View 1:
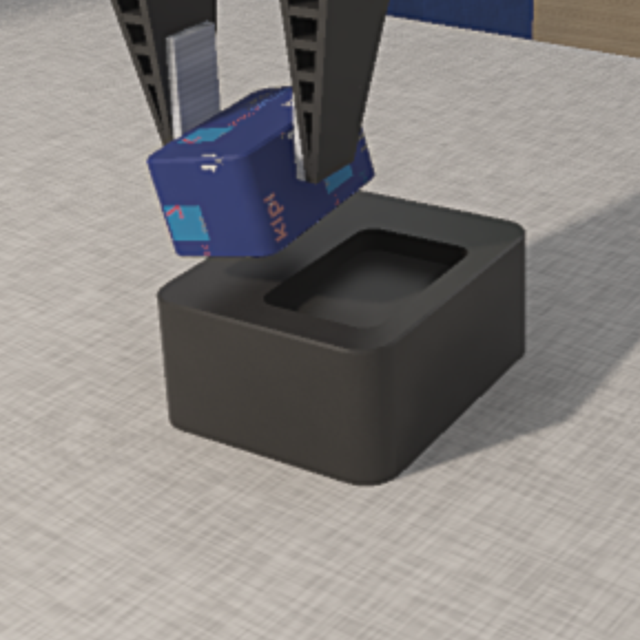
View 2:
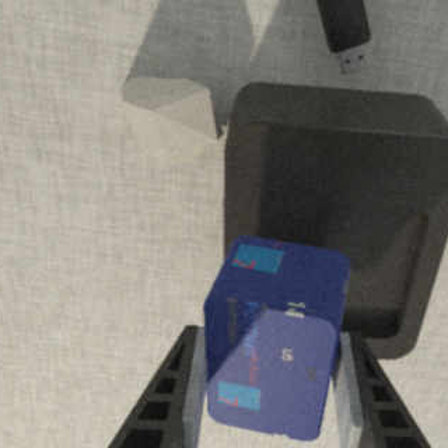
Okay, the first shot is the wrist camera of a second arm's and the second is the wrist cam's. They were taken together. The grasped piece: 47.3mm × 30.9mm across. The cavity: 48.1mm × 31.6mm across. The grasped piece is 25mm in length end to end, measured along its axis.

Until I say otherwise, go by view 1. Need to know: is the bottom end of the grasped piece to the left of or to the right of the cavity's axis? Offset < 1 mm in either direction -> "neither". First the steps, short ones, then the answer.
Leading end at (278, 214), cavity at (368, 274)
Gap along the axis ≈ 12.5 mm
Pushed straight in, it lands at (281, 262)
Its miss has a component of 86.3 px left
Scale that way ≈ 4.19 px/mm
Offset = 86.3 / 4.19 = 20.6 mm
Answer: Left
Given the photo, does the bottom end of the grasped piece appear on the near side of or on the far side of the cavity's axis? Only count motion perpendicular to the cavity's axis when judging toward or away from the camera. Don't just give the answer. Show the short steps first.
View 1: leading end at (278, 214), cavity at (368, 274)
View 2: leading end at (285, 310), cavity at (361, 276)
Let g be the gap along the axis, d the offset away from view 1's camera, and s the offset to the right in view 1
s ≈ -20.6 mm
In view 1 it looks 15.1 mm out along the axis: 0.9 g + 0.43 d + 0.01 s = 15.1
In view 2 it looks 4.5 mm out along the axis: 0.6 g - 0.77 d - 0.21 s = 4.5
Solving: g = 12.5 mm, d = 9.5 mm
Answer: Far side
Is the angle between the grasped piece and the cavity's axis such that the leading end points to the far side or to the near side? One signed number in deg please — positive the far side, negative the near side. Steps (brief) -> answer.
If it were straight, the grasped piece would be seen about 67° from end-on
It's seen about 71° from end-on
Its tail end leans 71 - 67 = 4° to the far side, so its leading end points to the near side
Answer: -4
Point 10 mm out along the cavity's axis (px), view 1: (367, 235)
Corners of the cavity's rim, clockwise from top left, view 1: (254, 301), (366, 225), (475, 249), (372, 331)
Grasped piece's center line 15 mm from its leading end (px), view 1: (261, 157)
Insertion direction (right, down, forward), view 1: [0.03, 0.94, 0.35]
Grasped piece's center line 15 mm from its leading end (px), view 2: (274, 349)
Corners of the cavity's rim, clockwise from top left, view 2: (317, 200), (433, 208), (397, 339), (300, 335)
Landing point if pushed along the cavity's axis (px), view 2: (285, 283)
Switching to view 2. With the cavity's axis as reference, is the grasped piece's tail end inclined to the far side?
Yes
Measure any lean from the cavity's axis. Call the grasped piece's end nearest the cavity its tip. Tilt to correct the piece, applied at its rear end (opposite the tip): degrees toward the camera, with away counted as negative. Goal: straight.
2°
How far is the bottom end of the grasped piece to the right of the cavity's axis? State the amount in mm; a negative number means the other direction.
-22.7
